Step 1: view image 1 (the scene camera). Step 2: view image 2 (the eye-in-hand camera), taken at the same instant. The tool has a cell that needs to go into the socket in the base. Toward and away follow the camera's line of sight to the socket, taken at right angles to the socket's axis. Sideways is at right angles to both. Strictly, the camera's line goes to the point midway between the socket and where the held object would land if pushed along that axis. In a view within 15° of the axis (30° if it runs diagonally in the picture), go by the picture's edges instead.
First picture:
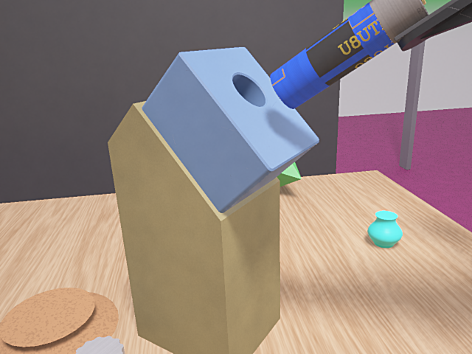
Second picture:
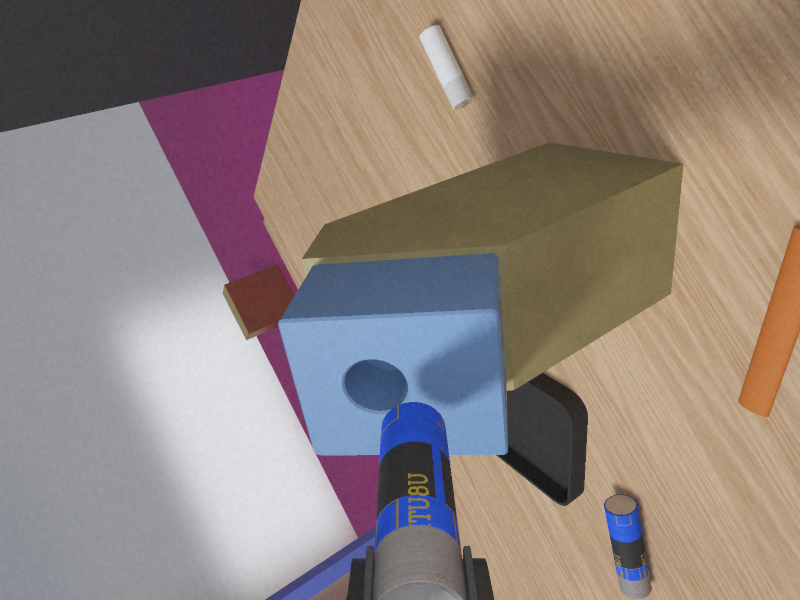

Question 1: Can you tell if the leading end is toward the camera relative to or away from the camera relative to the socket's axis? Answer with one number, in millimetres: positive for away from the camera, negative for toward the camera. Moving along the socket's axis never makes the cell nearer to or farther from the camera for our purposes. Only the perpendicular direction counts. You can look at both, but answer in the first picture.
-8.4

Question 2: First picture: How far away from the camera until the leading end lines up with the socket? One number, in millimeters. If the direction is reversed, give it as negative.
8.4

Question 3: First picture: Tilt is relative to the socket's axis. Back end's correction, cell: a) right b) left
b

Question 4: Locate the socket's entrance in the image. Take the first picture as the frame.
(250, 89)

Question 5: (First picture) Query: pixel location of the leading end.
(282, 91)

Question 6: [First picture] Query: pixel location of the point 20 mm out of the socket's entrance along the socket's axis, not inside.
(274, 63)

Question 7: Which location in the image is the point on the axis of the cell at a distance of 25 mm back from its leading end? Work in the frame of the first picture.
(325, 62)

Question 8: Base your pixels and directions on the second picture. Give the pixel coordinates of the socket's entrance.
(375, 387)

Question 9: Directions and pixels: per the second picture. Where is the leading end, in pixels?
(413, 429)

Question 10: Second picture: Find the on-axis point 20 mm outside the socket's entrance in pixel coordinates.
(364, 426)

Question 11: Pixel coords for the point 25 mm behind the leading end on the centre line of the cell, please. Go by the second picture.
(415, 479)

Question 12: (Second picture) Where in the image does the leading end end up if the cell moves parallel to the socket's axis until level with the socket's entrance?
(418, 397)

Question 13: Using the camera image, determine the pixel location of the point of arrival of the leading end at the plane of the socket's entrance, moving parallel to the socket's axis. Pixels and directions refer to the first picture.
(262, 111)

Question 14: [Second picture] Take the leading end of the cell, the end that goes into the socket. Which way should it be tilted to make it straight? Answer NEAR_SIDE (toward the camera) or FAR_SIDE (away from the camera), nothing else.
NEAR_SIDE
